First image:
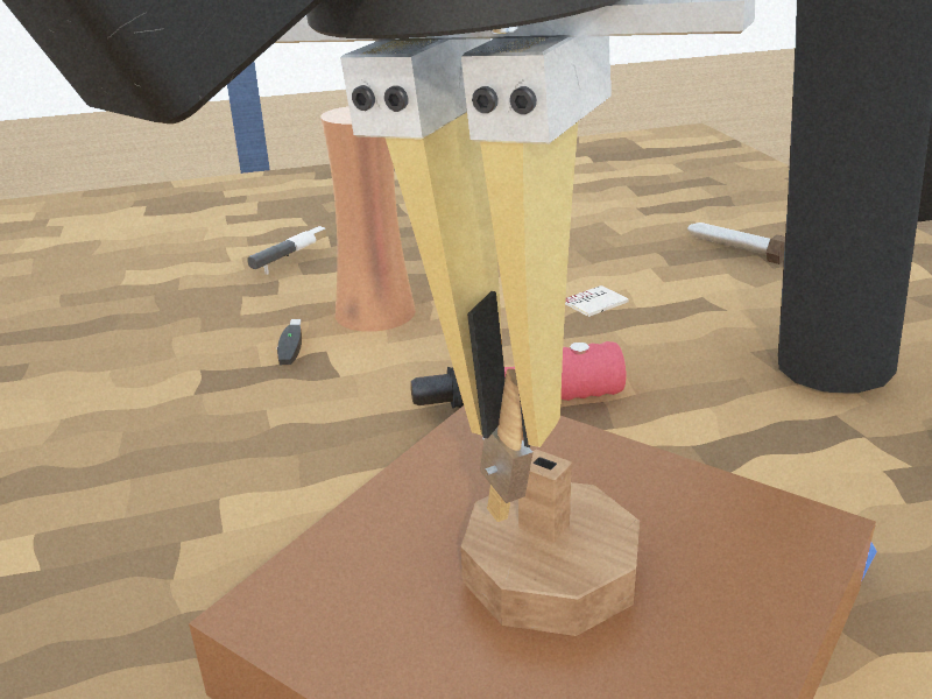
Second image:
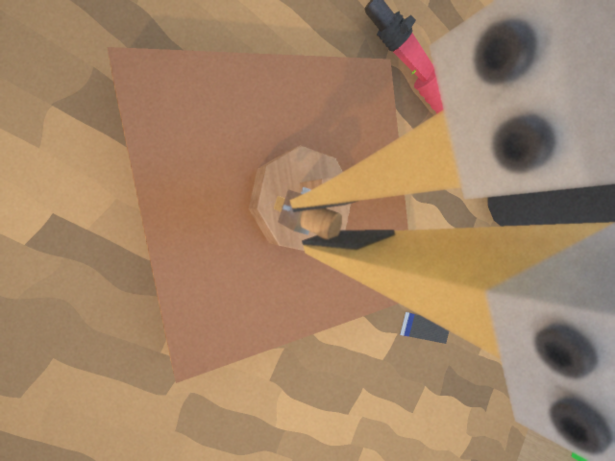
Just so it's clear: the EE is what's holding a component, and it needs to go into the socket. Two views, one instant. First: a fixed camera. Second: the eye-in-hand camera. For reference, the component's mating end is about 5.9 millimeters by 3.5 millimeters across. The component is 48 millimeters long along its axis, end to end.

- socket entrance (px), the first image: (544, 463)
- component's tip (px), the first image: (497, 513)
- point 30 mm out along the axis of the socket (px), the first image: (546, 378)
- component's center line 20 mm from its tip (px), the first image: (505, 461)
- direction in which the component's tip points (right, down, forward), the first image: [-0.09, 0.81, 0.58]
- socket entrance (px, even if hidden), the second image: (333, 191)
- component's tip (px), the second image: (278, 203)
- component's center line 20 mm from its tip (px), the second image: (297, 211)
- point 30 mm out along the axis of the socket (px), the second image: (373, 187)
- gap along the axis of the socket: 0.9 mm
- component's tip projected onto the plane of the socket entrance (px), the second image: (278, 203)
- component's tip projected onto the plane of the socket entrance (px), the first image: (497, 516)

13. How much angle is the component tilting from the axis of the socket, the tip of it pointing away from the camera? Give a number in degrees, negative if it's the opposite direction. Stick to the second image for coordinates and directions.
1

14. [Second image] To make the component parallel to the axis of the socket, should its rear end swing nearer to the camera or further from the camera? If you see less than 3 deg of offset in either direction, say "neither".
neither

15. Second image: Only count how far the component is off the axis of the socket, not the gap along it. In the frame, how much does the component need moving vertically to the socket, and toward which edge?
3.5 mm, toward the top edge

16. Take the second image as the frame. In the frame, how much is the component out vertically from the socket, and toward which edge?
3.5 mm, toward the bottom edge

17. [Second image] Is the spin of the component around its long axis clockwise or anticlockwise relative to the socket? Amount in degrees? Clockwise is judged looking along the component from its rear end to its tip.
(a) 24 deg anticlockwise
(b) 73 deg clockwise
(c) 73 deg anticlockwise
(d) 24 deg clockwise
d

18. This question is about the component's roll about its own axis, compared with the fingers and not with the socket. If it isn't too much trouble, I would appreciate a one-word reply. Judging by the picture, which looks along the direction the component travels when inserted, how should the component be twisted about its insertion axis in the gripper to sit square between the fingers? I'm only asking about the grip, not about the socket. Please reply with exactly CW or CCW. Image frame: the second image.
CCW

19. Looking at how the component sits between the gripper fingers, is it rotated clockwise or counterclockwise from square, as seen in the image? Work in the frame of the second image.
Clockwise

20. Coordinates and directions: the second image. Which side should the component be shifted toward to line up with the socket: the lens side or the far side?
the far side

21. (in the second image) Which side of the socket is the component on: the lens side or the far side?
the lens side

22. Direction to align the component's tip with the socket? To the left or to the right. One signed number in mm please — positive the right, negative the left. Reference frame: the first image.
13.9
